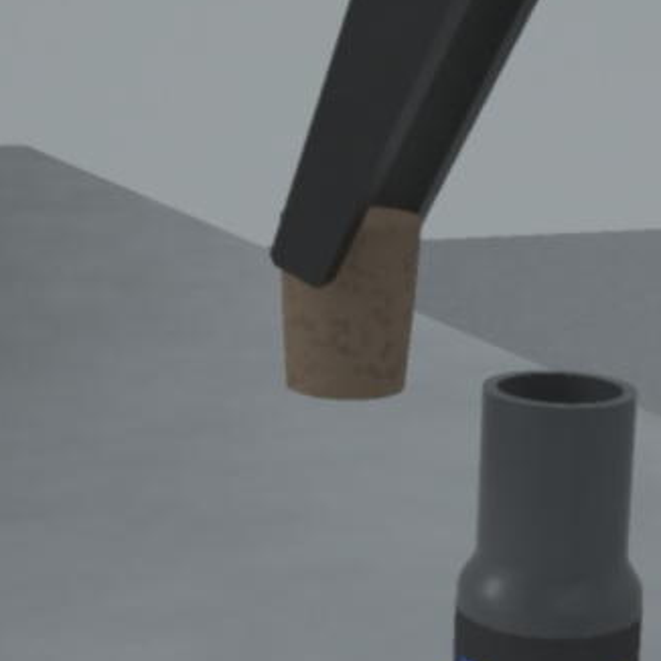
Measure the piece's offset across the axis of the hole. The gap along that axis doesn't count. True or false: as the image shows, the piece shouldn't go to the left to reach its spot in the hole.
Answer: True

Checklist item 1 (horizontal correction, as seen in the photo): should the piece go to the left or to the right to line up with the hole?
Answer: Right

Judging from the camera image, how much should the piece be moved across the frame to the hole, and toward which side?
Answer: 37.2 mm toward the right

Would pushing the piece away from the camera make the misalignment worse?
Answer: No

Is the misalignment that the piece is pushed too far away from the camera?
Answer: No

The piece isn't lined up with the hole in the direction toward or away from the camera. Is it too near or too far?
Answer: Too near
